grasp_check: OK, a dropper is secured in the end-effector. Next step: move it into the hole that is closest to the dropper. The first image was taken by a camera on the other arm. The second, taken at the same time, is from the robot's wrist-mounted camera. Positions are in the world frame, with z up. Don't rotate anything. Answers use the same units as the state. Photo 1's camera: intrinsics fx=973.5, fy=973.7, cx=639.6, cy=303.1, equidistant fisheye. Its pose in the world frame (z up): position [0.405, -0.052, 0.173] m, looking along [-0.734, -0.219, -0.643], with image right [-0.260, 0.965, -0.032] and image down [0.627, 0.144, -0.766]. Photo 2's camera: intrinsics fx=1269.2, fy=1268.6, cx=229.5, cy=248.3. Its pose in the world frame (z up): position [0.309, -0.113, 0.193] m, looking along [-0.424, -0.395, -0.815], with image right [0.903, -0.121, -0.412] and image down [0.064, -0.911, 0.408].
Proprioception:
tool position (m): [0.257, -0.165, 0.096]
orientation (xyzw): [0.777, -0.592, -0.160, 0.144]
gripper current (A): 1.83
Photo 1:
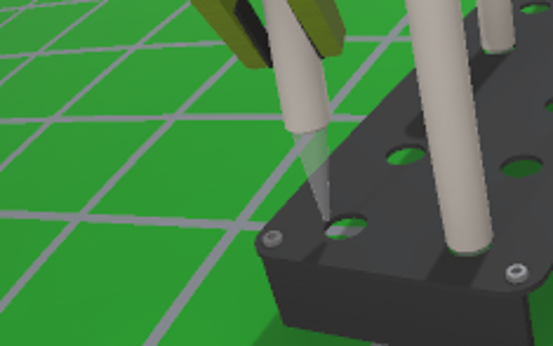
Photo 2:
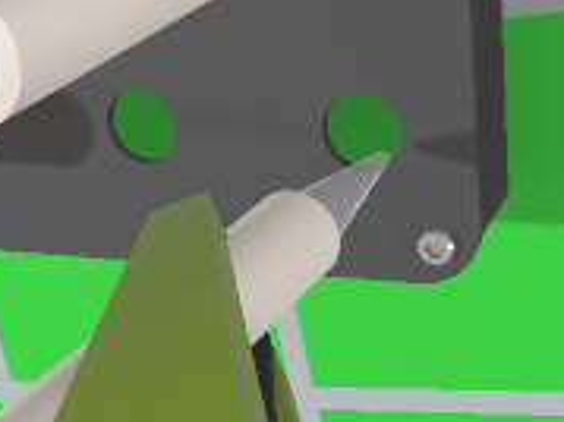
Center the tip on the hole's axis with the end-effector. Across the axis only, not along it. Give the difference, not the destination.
[-0.004, 0.001, 0.000]
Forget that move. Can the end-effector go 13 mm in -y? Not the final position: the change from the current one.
[0.000, -0.013, 0.000]
